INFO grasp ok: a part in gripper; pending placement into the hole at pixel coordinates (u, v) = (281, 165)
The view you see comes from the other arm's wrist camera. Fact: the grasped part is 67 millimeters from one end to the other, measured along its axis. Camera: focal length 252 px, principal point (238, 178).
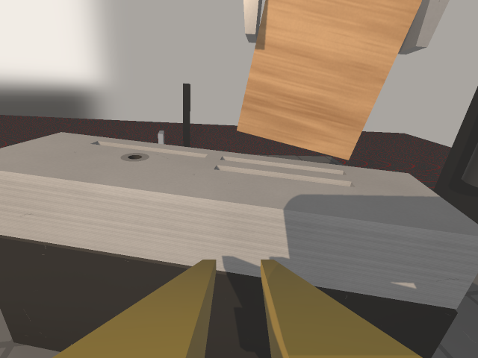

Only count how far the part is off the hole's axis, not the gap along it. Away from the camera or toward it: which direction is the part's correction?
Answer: Toward the camera.

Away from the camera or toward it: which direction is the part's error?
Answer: Away from the camera.

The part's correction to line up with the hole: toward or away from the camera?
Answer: Toward

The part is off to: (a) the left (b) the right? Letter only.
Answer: b

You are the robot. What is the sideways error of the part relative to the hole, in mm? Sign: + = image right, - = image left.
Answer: +3.0 mm

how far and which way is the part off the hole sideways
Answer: 3.0 mm right

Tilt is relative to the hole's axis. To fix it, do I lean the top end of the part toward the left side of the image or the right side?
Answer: Left side

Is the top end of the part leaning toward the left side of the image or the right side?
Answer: Right side

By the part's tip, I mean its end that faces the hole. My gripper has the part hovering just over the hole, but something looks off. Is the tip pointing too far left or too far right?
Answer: Too far left.

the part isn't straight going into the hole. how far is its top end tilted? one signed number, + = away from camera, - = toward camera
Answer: -3°
